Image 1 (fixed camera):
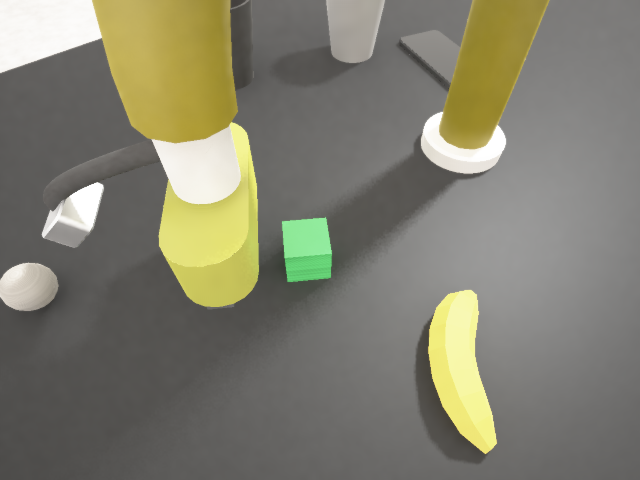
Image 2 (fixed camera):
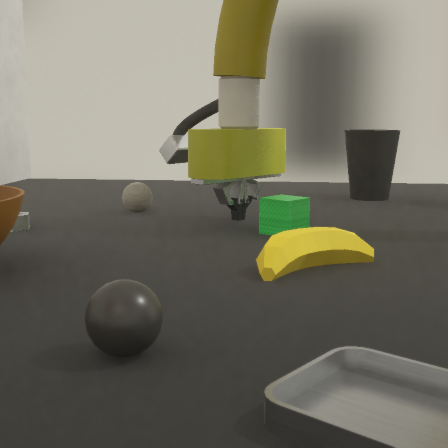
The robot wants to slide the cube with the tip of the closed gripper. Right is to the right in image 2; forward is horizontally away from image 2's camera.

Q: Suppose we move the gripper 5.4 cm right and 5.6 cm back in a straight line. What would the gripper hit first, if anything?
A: The cube
